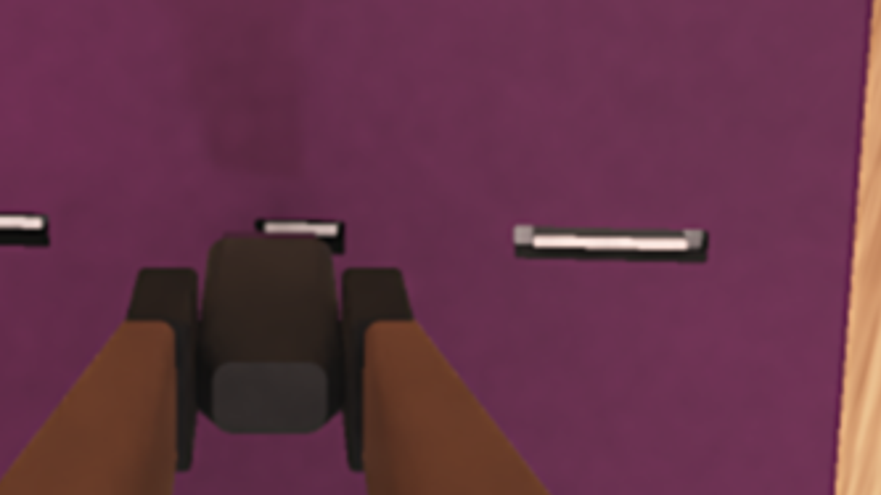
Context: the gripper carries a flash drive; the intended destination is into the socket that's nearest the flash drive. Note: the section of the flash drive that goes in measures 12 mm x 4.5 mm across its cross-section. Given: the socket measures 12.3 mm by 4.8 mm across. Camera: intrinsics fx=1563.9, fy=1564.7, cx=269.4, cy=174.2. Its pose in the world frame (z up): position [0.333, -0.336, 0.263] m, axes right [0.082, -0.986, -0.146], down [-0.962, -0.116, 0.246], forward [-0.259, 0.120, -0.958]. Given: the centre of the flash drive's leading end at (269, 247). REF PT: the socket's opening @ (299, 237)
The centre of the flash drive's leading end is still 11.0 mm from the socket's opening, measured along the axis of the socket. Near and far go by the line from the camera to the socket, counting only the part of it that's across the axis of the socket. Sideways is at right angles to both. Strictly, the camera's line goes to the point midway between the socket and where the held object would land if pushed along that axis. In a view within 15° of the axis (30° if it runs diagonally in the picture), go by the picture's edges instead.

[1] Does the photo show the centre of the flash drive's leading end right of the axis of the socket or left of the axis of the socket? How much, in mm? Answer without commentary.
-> 3.0 mm left
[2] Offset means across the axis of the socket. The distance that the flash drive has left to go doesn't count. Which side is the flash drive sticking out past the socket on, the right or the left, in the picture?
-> left
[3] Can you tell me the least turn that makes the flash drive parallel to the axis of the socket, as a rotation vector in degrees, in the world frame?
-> [-8, -1, 0]
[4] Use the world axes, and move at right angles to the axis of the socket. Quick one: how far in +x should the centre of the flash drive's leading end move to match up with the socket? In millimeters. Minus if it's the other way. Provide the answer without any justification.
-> -1.5
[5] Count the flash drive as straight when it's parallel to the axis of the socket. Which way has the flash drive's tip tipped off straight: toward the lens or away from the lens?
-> Away from the lens, by 4°.
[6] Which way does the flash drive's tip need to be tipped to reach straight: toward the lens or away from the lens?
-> Toward the lens, by 4°.
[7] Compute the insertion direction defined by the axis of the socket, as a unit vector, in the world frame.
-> [0.00, 0.00, -1.00]
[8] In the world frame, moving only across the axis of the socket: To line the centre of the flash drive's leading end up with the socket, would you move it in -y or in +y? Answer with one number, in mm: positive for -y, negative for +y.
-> 2.6
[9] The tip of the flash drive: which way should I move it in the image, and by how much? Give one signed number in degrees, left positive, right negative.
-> -8°
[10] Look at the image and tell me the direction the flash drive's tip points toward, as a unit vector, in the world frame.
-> [-0.01, 0.15, -0.99]
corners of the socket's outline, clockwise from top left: (254, 218), (345, 220), (345, 255), (255, 252)
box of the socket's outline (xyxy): [254, 218, 345, 255]
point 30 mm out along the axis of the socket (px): (267, 310)
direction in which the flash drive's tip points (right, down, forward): [0.00, -0.25, 0.97]
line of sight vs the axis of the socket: 18°
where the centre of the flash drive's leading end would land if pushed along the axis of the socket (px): (281, 224)
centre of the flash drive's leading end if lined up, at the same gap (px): (288, 261)
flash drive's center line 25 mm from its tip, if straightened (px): (237, 311)
